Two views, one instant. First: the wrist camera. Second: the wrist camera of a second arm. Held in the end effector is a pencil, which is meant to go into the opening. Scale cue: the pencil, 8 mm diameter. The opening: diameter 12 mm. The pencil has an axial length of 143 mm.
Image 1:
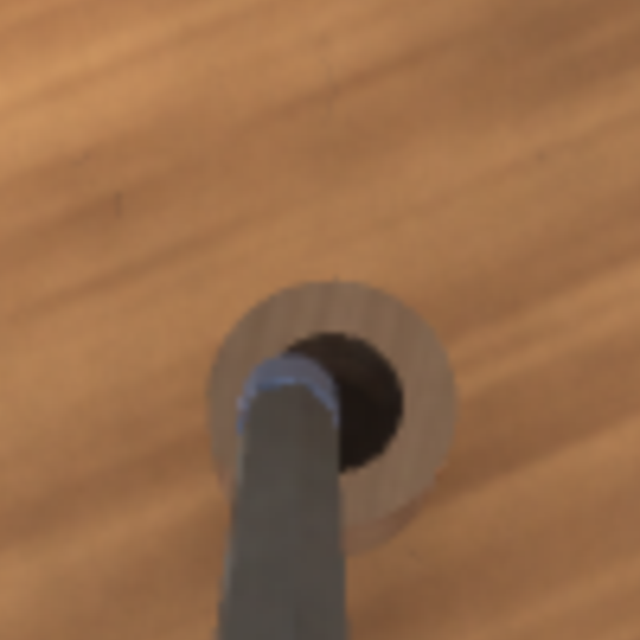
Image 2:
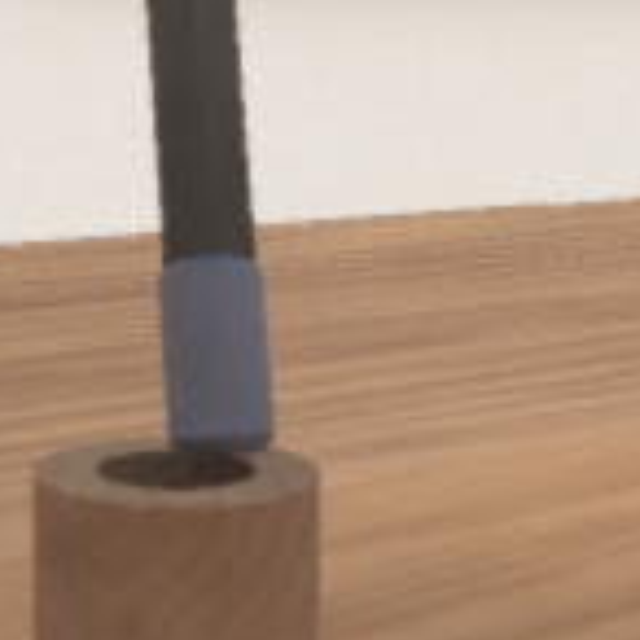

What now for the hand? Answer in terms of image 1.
Tilt the pencil's top 17° toward the top of the picture, pivoting on its lower end. Shift the pencil 3.6 mm to the right. Then push it straight in.

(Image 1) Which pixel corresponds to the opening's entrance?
(332,403)

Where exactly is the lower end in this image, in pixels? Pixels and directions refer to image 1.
(289,399)

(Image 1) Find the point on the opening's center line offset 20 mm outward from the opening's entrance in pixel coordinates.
(336,367)

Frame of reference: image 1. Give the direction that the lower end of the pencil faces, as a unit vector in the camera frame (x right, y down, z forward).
[-0.04, 0.00, 1.00]

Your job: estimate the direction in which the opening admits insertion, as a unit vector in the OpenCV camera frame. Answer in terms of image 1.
[-0.05, 0.30, 0.95]

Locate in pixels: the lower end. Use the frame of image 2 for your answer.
(222,452)

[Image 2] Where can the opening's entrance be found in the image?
(176,469)

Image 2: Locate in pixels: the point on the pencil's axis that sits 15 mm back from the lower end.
(208,253)

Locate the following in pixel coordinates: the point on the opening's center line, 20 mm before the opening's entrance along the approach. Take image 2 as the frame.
(176,199)

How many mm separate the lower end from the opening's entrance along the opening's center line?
1.0 mm

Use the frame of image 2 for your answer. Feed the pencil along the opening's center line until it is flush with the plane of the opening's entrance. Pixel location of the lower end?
(222,466)

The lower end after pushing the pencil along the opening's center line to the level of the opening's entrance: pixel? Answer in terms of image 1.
(289,401)
